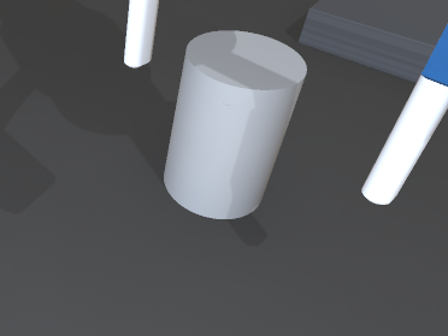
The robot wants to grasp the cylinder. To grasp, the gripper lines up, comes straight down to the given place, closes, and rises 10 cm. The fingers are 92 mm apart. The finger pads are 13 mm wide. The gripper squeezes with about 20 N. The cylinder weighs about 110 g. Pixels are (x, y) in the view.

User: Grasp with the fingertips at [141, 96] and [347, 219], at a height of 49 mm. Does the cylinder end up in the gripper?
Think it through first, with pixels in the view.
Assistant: Way in: clear.
The fingers overlap it by 21 mm from their tips.
They only catch its edge, so the first finger pushes it aside.
Answer: No
